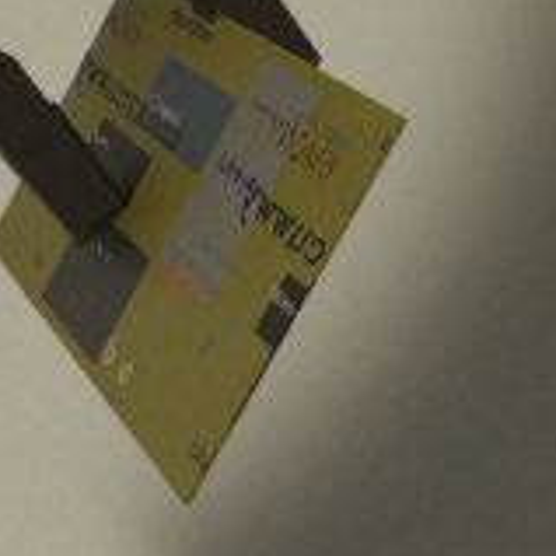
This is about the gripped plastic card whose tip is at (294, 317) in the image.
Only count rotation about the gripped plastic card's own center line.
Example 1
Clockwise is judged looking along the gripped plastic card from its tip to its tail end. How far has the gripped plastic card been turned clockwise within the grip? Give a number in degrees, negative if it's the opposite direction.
-29
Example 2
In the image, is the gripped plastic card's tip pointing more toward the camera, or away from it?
Toward
